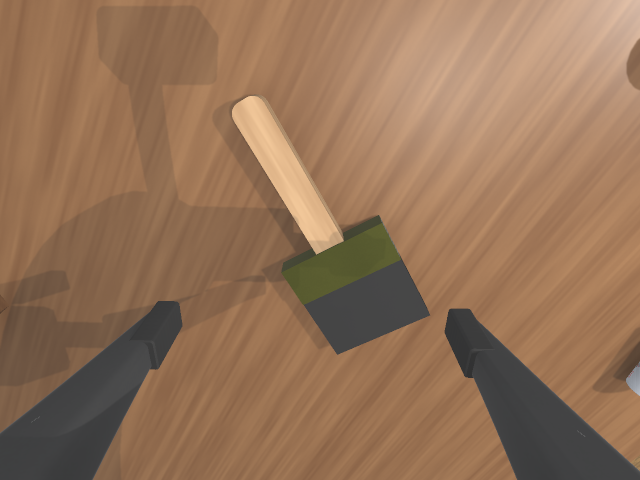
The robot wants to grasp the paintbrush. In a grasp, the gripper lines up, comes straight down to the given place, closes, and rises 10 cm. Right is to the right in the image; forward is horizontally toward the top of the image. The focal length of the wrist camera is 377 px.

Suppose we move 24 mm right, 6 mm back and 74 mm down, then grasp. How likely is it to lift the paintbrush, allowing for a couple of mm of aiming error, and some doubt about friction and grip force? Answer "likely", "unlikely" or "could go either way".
could go either way
